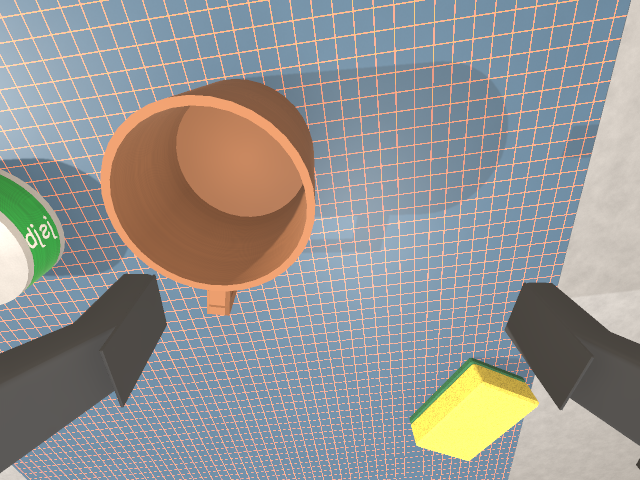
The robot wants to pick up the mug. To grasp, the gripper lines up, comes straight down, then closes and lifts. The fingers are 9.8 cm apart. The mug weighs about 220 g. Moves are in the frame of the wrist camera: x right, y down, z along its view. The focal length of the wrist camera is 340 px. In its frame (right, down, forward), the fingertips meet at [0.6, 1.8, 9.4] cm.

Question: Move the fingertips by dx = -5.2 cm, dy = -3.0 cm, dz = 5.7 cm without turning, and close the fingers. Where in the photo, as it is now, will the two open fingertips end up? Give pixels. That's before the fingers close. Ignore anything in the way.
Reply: [104, 210] and [326, 216]

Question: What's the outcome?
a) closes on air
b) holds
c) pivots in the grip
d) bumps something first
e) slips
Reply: b

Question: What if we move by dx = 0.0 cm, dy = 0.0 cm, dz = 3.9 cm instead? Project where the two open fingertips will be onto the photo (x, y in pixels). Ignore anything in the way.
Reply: [208, 283] and [457, 288]

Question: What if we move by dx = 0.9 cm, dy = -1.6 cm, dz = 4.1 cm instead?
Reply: [234, 240] and [478, 247]

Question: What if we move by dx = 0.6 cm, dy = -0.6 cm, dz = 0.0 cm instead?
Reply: [182, 278] and [533, 285]

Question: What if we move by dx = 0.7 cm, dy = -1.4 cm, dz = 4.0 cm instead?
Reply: [227, 246] and [474, 253]

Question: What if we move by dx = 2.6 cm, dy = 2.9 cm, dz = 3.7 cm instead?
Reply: [276, 360] and [526, 363]

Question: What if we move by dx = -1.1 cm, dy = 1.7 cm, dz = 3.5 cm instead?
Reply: [177, 327] and [434, 331]
